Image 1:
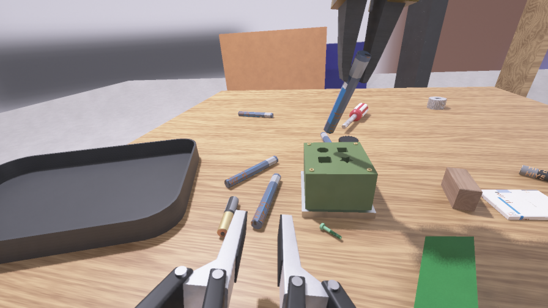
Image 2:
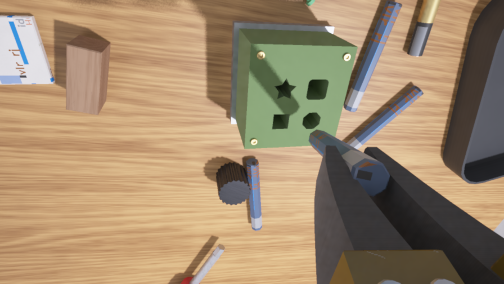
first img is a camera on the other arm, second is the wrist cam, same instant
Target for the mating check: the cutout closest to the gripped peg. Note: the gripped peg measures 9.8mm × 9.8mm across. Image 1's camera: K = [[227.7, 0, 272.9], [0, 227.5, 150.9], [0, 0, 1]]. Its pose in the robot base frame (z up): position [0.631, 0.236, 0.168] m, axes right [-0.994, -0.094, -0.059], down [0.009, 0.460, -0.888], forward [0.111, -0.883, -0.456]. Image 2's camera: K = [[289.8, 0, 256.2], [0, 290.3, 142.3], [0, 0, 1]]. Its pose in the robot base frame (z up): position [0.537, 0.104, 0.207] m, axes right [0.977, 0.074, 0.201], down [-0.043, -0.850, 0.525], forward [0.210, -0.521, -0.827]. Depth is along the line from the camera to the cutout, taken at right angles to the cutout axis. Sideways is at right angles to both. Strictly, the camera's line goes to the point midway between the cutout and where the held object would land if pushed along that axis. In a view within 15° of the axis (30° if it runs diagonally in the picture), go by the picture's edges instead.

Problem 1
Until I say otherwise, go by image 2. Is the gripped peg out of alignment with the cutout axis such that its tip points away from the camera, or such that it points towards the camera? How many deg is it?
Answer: 26° away
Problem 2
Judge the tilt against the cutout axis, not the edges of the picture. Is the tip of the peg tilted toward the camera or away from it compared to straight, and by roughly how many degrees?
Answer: Away from the camera, 26°
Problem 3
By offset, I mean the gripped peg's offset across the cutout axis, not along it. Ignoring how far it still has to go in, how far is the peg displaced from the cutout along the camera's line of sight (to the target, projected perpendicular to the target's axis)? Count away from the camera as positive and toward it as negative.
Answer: -3.3 mm
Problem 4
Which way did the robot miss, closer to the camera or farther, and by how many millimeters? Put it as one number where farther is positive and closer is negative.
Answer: -3.3 mm
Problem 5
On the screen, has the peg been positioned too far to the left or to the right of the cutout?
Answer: It has been positioned too far to the left.
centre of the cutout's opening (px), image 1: (322, 150)
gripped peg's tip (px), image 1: (328, 130)
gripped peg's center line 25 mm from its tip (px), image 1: (337, 110)
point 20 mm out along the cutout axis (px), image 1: (323, 131)
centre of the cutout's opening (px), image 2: (311, 120)
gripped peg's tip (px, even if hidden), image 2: (317, 138)
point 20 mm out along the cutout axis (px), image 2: (324, 137)
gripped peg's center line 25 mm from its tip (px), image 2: (328, 146)
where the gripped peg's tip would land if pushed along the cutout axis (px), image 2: (304, 120)
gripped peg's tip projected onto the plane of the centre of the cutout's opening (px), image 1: (327, 150)
